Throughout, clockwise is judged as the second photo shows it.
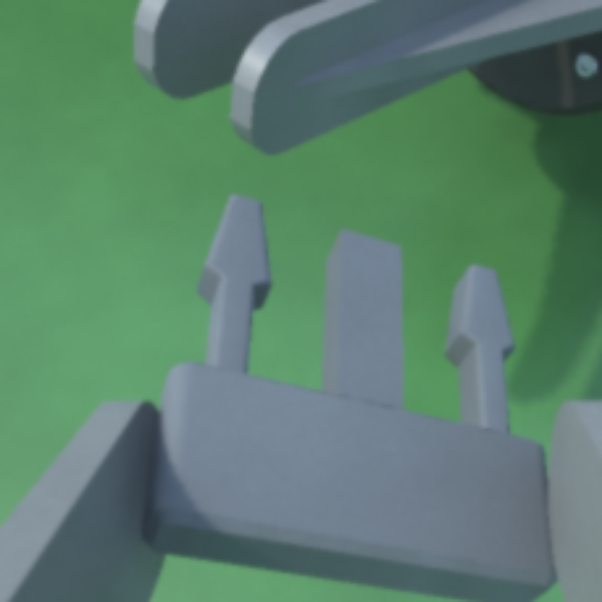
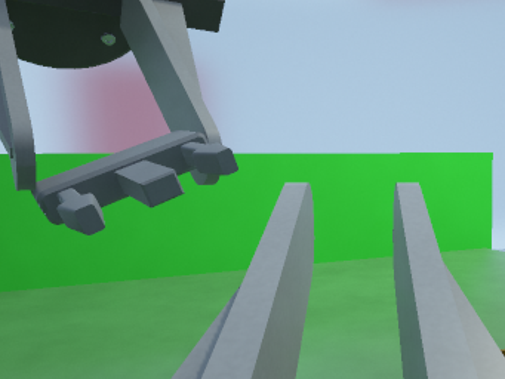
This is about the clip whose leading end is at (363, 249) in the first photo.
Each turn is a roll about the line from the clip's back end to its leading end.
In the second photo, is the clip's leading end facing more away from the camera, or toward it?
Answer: toward
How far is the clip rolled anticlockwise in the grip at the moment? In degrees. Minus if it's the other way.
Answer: 22
